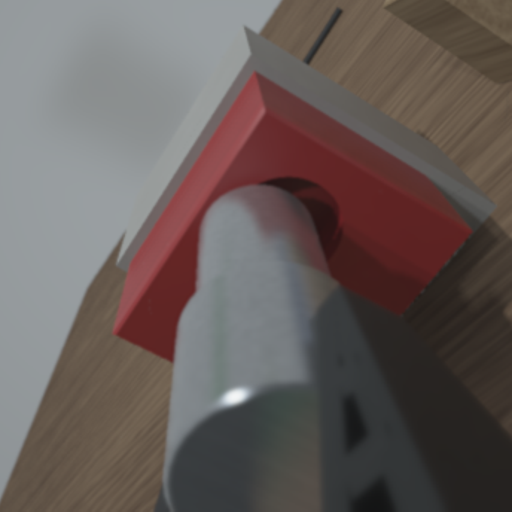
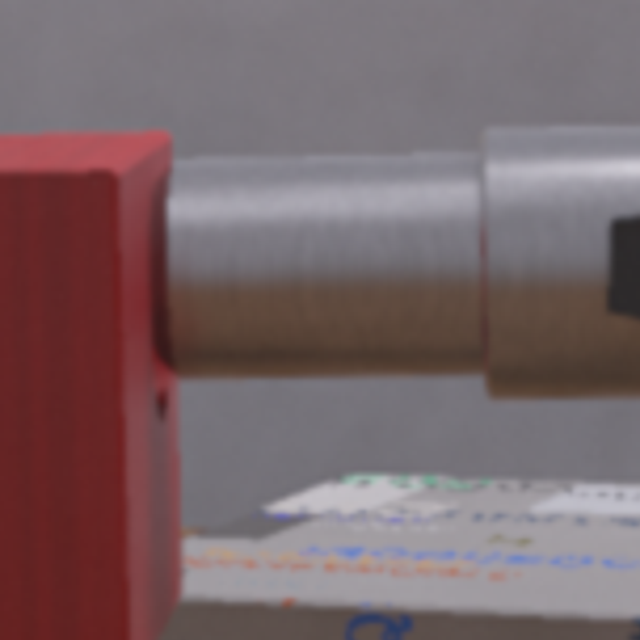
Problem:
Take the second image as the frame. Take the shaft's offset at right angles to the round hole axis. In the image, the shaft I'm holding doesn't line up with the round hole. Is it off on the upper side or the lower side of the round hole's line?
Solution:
upper
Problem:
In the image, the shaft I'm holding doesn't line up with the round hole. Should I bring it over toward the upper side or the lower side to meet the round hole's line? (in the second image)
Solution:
lower
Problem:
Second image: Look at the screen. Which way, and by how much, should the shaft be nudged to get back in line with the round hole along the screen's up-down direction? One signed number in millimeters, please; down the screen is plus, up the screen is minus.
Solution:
+4.2 mm
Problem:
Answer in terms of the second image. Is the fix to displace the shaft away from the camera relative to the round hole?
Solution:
Yes
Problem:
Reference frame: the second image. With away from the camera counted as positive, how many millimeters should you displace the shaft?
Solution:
4.0 mm
